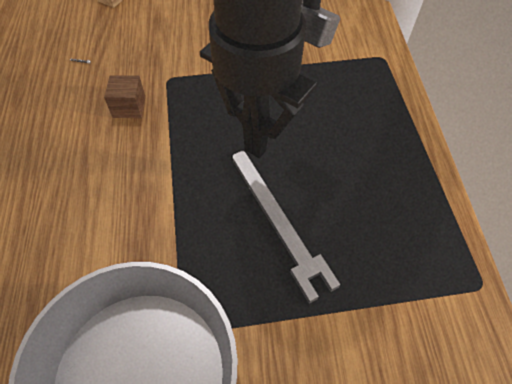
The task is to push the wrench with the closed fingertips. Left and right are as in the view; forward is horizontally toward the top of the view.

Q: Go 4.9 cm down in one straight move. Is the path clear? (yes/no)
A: no
